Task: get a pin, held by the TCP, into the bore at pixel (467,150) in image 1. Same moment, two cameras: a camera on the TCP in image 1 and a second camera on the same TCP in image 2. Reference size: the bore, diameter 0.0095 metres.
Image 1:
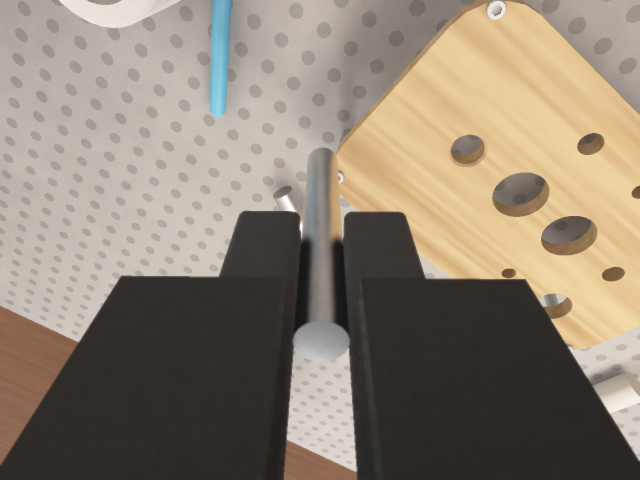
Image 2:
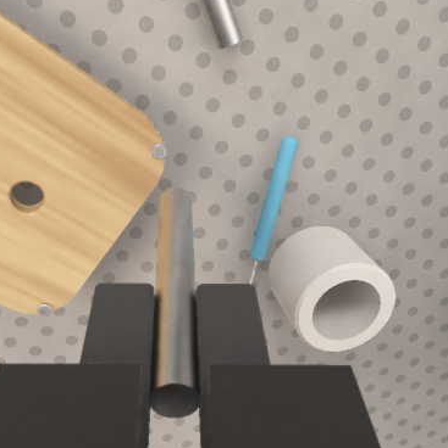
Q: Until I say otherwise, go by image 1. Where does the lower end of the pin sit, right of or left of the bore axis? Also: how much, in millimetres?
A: Left, 41.3 mm
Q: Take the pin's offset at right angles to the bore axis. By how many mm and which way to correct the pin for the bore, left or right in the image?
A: 41.3 mm right
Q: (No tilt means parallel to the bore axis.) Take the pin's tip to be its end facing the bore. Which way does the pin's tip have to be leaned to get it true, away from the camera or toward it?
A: Toward
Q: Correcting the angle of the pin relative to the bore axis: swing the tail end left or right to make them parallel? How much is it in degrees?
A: Left, 9°
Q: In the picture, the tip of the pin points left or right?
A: left
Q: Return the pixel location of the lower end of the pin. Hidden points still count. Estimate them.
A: [322, 161]
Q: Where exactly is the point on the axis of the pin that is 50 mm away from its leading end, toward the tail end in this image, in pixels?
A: [321, 263]
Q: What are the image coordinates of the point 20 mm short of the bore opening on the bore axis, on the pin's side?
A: [474, 186]
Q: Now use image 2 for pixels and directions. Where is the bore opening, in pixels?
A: [26, 198]
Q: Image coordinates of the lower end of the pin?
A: [175, 201]
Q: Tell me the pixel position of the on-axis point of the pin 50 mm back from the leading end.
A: [175, 320]
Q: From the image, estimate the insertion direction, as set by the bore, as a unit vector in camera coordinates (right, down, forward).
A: [-0.16, -0.46, 0.88]
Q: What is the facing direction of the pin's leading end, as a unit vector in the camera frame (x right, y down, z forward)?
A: [0.00, -0.55, 0.83]
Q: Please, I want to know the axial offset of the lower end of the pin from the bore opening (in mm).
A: 11.4 mm
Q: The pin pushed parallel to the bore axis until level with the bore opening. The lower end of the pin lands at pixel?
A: [169, 186]
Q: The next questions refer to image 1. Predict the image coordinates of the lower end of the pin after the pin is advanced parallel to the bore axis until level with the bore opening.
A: [328, 144]
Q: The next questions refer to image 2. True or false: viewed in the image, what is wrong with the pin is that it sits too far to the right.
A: True
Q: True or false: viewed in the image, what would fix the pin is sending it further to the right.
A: False
